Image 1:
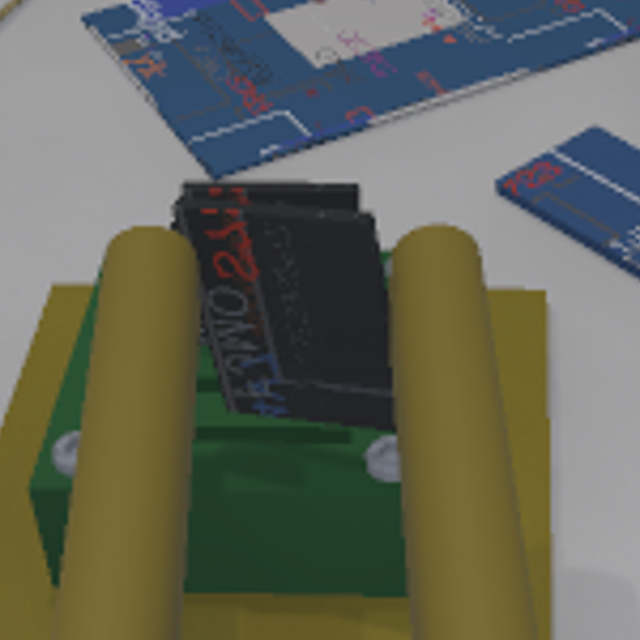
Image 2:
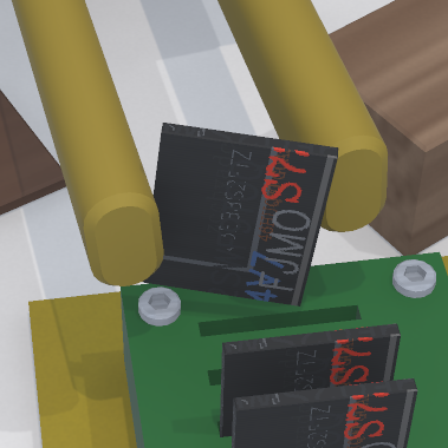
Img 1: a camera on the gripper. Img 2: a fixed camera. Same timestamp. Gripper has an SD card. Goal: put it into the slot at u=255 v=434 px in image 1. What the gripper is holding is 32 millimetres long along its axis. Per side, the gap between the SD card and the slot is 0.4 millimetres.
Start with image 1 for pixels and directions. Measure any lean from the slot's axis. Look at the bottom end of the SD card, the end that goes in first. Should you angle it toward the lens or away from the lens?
away
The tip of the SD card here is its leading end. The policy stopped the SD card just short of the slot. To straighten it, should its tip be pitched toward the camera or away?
Its tip should be pitched away from the camera.
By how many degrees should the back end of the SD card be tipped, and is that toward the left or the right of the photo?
6°, toward the right.
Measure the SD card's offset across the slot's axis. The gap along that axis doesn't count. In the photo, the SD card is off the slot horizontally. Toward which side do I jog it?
The left side
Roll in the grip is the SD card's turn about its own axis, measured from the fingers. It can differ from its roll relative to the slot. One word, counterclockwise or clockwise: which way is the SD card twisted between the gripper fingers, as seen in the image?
clockwise
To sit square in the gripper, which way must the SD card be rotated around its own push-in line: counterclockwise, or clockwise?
It must be rotated counterclockwise, by 21 degrees.
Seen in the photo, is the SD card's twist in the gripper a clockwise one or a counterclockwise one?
It's a clockwise twist.
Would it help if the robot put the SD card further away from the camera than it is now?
Yes
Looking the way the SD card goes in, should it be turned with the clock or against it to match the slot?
Against it
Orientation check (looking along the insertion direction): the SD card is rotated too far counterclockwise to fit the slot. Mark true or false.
False
